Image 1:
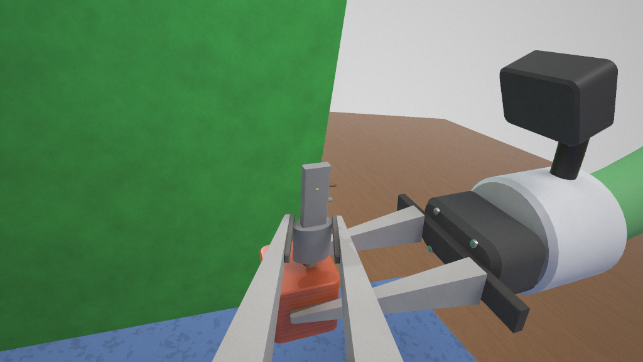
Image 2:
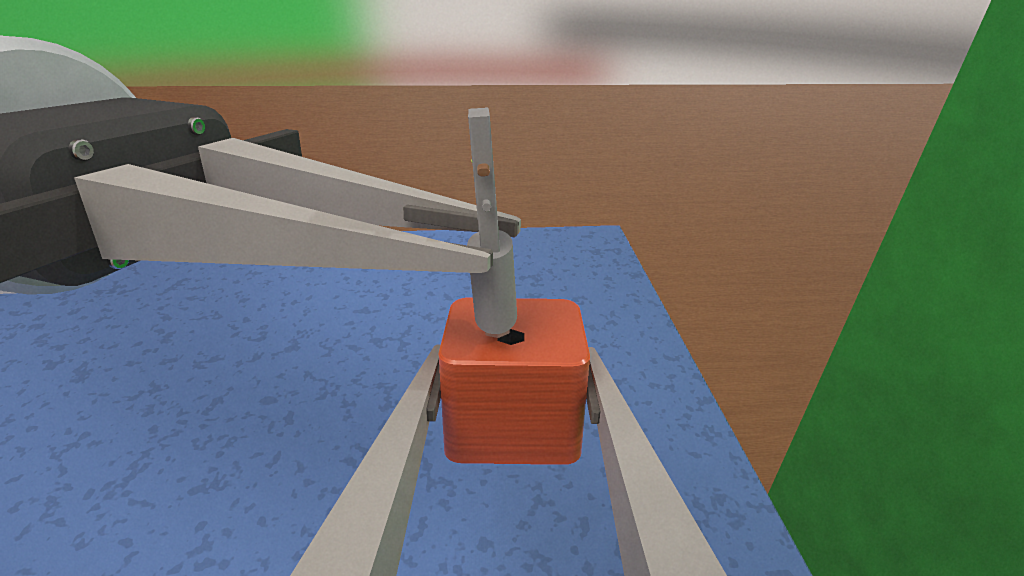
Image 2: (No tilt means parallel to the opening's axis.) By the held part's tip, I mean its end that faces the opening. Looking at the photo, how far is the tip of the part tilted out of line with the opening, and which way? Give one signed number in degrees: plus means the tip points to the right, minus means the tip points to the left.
4°

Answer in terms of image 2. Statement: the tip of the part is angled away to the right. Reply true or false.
true

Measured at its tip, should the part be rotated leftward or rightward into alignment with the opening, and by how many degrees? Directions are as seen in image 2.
Leftward, 4°

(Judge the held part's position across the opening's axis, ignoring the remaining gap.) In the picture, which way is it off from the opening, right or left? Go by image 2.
left

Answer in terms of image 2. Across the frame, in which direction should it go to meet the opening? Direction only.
right
